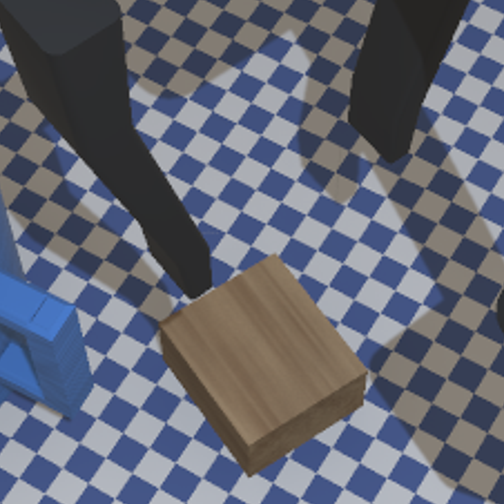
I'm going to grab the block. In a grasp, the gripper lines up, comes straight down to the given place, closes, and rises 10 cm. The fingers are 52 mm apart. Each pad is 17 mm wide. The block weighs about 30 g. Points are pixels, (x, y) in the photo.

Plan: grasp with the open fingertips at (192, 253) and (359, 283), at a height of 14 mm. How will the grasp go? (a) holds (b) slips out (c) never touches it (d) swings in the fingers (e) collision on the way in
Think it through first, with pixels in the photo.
Way in: clear.
The fingers overlap it by 11 mm from their tips.
They meet a corner or a slope.
That's too steep for friction to hold.
Answer: b
